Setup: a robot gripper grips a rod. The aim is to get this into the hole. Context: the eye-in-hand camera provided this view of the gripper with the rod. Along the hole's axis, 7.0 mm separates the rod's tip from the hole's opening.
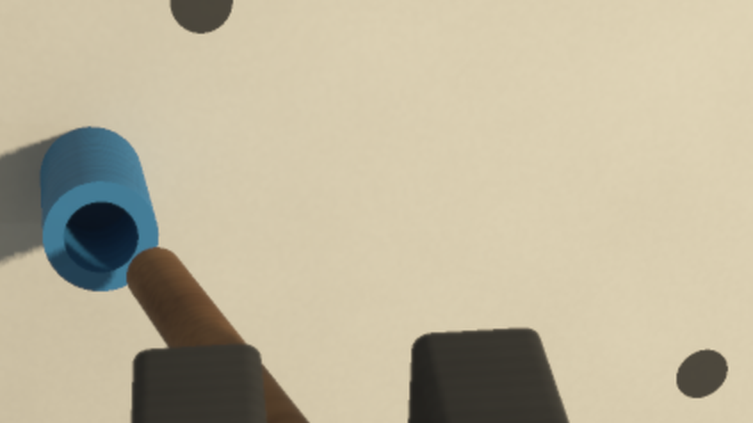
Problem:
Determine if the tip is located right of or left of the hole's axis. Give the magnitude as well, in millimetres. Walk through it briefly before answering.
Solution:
Tip at x=152, y=272, hole at x=101, y=237
Gap along the axis ≈ 7.0 mm
Pushed straight in, it lands at x=146, y=245
Its miss has a component of 42.8 px right
Scale that way ≈ 11.27 px/mm
Offset = 42.8 / 11.27 = 3.8 mm
Answer: right, 3.8 mm
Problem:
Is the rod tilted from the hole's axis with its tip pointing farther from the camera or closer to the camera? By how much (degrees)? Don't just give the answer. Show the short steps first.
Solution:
Tip at x=152, y=272
10 mm back along its center line: x=186, y=317
If it were straight, that would be at x=163, y=317
The difference has a component of 5.6 px farther from the camera
At about 11.74 px/mm, that's 5.6 / 11.74 = 0.5 mm
Its tail end leans asin(0.5 / 10) = 3° that way, so its tip points closer to the camera
Answer: closer, 3°
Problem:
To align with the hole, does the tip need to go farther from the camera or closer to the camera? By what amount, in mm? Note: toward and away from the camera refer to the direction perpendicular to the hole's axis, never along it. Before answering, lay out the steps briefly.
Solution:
Tip at x=152, y=272, hole at x=101, y=237
Gap along the axis ≈ 7.0 mm
Pushed straight in, it lands at x=146, y=245
Its miss has a component of 16.2 px farther from the camera
Scale that way ≈ 10.67 px/mm
Offset = 16.2 / 10.67 = 1.5 mm
Answer: closer, 1.5 mm
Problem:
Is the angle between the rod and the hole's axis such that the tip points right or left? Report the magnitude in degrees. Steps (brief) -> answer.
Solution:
Tip at x=152, y=272
10 mm back along its center line: x=186, y=317
If it were straight, that would be at x=163, y=317
The difference has a component of 21.9 px right
At about 12.75 px/mm, that's 21.9 / 12.75 = 1.7 mm
Its tail end leans asin(1.7 / 10) = 10° that way, so its tip points left
Answer: left, 10°
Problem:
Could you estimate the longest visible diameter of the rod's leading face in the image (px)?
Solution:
46 px
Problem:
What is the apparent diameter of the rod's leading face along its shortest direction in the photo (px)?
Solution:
41 px
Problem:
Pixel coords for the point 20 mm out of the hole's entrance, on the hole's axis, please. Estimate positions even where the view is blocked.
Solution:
x=114, y=324
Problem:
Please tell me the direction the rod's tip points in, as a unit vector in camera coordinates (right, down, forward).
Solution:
[-0.30, -0.43, 0.85]
